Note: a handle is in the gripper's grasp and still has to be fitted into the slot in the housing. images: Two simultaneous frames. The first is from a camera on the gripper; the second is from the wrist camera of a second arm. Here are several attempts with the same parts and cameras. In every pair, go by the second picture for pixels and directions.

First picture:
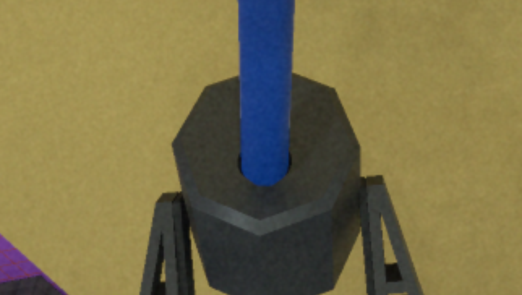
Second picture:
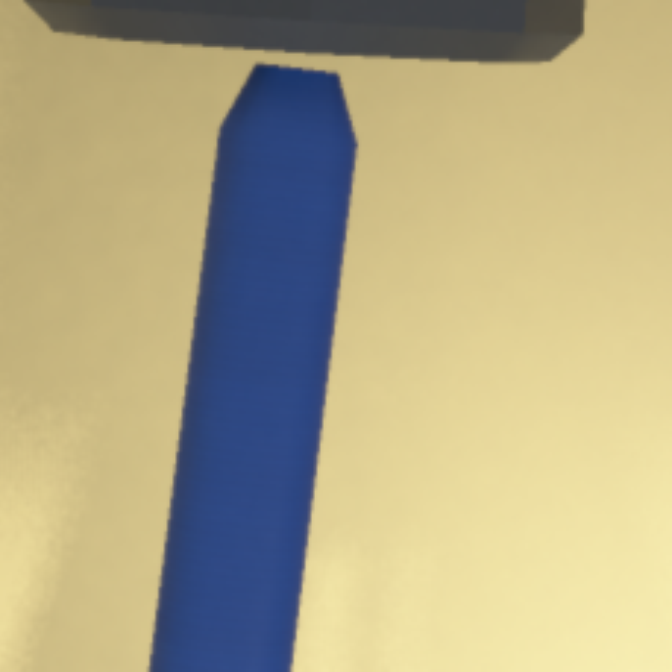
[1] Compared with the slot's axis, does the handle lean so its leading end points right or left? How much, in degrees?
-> 3° right
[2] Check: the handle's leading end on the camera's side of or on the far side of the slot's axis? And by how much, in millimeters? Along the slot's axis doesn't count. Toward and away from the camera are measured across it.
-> 3 mm to the camera's side
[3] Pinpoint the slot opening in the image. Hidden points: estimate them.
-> (302, 48)
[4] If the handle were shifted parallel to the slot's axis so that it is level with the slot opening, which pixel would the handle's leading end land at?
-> (298, 49)

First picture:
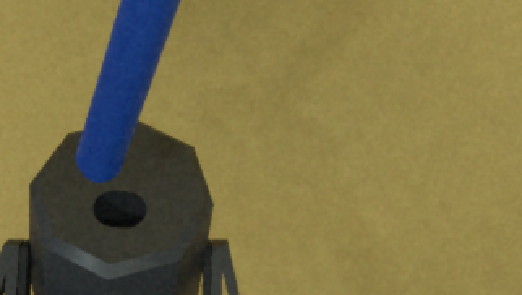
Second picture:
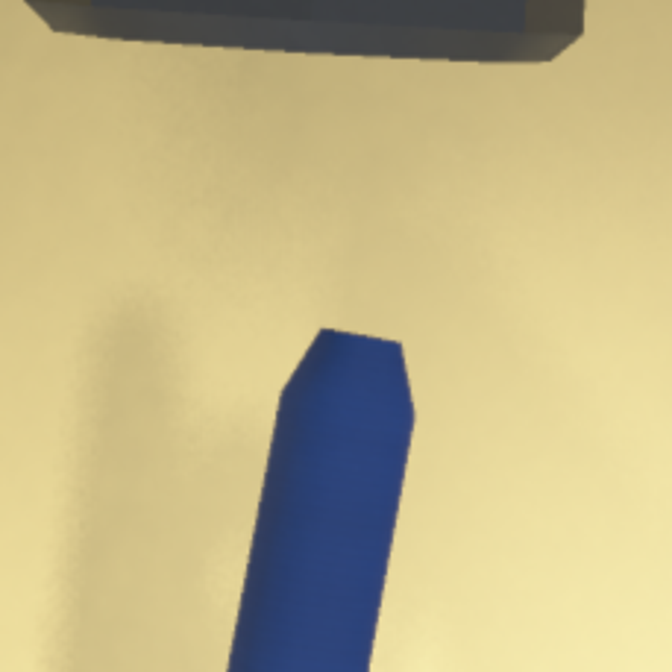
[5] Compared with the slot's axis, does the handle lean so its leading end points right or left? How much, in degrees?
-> 7° right
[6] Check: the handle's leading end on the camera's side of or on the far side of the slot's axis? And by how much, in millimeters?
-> 3 mm to the camera's side
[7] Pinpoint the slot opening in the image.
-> (302, 48)
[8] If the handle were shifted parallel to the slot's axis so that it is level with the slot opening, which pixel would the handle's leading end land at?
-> (379, 54)

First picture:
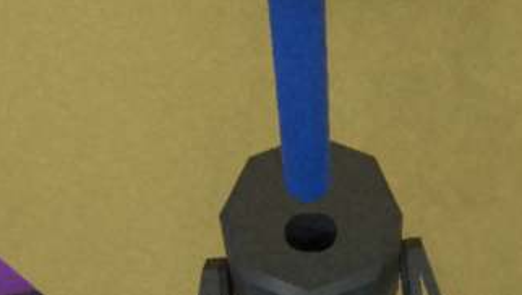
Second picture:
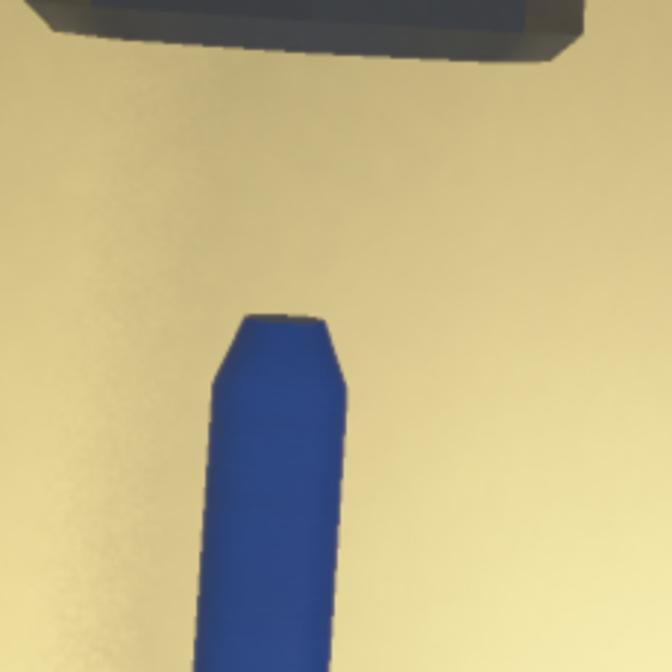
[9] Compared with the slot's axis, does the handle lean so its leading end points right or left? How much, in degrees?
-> 0°
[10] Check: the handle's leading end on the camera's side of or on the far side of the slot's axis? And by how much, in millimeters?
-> 0 mm
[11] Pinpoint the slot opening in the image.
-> (302, 48)
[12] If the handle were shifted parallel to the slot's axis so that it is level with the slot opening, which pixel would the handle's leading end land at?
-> (302, 48)

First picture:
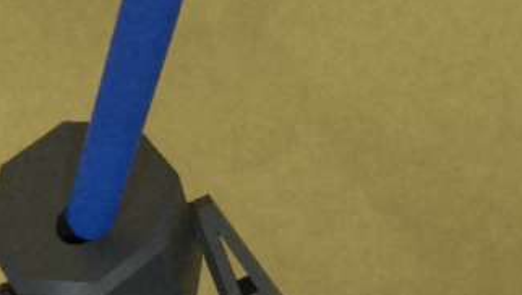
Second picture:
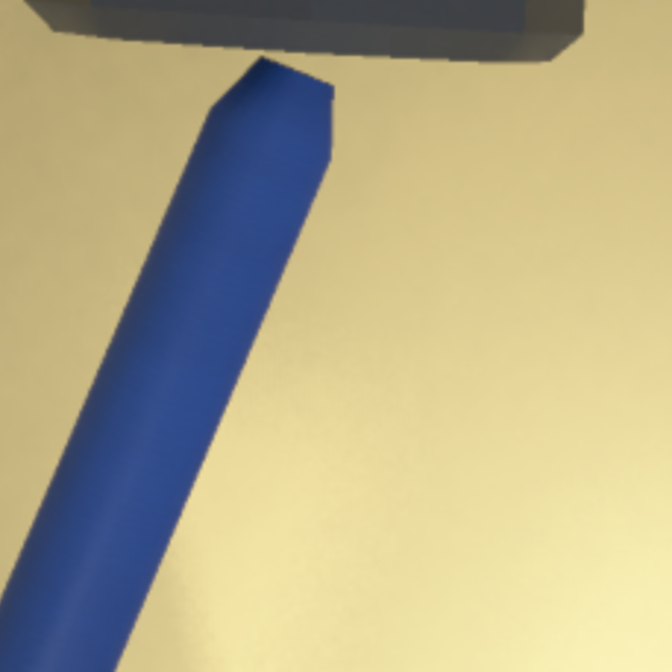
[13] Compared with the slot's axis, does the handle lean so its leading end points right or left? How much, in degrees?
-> 19° right
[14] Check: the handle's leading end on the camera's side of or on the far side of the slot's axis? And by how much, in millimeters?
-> 2 mm to the camera's side
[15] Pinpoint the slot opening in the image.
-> (302, 48)
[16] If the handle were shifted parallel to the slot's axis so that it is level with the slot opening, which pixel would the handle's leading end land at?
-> (299, 49)

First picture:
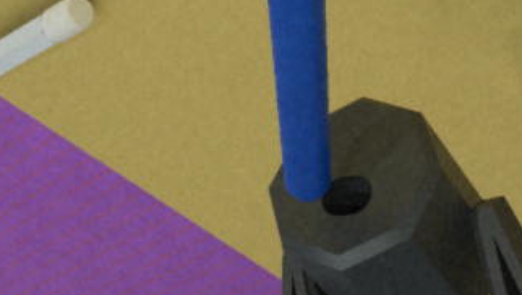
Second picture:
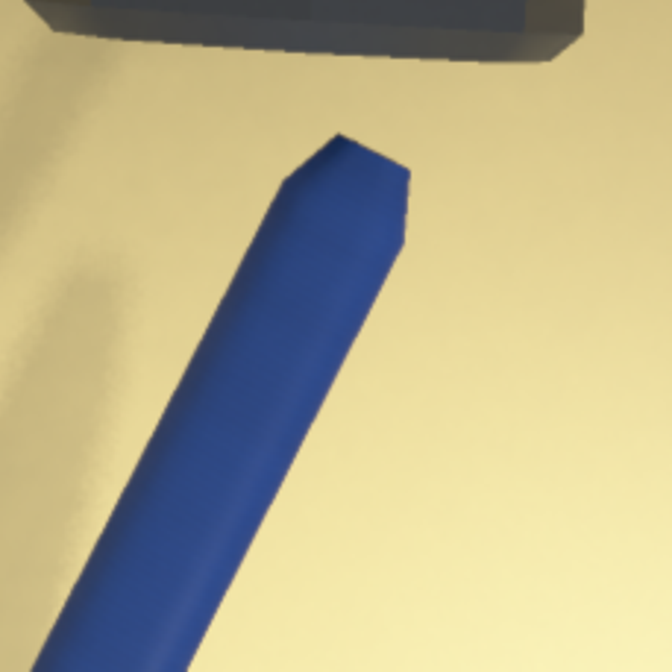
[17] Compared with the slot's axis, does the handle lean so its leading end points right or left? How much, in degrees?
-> 24° right
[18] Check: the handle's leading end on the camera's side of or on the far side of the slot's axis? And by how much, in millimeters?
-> 2 mm to the camera's side
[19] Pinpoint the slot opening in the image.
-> (302, 48)
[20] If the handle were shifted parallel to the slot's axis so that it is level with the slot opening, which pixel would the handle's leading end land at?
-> (380, 54)

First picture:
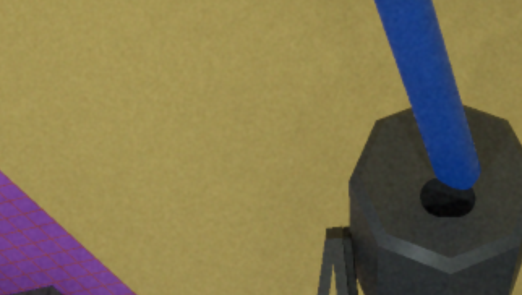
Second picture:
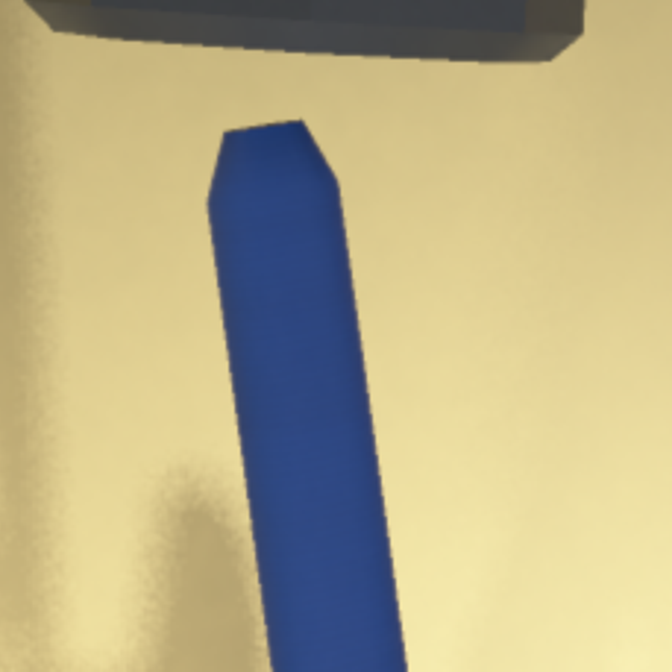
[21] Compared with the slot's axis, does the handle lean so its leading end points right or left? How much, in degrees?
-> 12° left
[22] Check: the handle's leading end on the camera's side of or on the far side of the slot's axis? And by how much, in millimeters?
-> 1 mm to the far side
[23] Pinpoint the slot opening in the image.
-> (302, 48)
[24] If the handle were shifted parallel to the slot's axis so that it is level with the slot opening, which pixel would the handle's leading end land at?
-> (268, 46)
